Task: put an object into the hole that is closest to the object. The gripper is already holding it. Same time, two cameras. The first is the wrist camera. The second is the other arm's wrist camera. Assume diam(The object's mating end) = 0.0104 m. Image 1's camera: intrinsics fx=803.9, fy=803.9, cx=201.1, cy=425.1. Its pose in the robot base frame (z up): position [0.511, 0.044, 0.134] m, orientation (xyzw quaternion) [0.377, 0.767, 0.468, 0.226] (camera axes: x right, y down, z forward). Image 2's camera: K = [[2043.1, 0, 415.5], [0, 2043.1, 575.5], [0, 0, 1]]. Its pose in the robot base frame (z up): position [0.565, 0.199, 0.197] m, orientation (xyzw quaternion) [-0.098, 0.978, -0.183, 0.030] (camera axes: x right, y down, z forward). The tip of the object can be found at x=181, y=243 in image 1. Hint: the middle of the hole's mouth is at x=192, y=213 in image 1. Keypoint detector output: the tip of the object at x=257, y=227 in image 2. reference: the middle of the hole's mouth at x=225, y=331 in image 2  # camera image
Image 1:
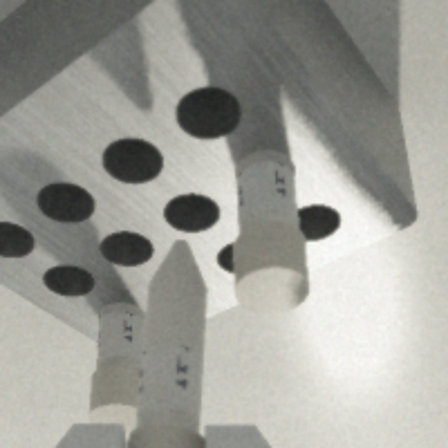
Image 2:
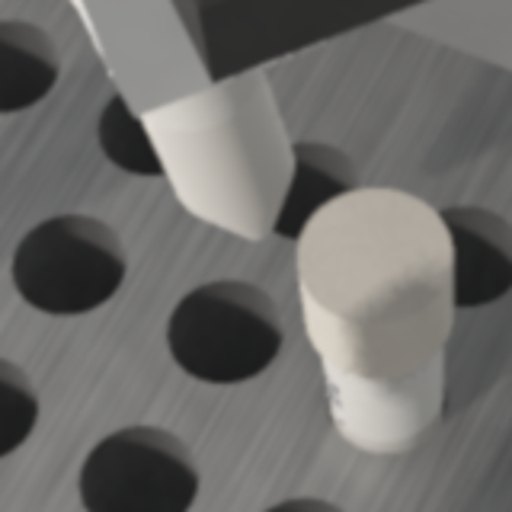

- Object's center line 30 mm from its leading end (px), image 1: x=170, y=398
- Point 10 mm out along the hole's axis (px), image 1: x=192, y=255
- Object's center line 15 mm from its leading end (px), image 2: x=218, y=131
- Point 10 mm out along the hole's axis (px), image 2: x=213, y=278
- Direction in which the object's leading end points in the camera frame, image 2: [0.14, 0.37, 0.92]
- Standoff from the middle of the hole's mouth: 11.8 mm
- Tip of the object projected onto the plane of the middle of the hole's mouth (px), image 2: x=269, y=292
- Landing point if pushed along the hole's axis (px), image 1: x=181, y=193
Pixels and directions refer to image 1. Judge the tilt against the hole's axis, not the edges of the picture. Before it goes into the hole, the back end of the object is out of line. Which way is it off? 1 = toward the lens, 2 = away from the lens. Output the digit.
2
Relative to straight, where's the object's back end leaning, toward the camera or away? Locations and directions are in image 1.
It's leaning away from the camera.
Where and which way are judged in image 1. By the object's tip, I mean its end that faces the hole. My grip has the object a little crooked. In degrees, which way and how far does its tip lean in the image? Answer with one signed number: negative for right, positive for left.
-3°
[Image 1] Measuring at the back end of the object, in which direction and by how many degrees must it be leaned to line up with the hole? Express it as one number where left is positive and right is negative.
-3°
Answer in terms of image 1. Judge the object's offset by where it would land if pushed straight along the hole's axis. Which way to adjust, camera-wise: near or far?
Far.
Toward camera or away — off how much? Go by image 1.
5.4 mm toward the camera.
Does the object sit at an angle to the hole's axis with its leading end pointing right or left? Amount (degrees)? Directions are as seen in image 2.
Right, 7°
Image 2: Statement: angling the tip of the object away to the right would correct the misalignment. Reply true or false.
false
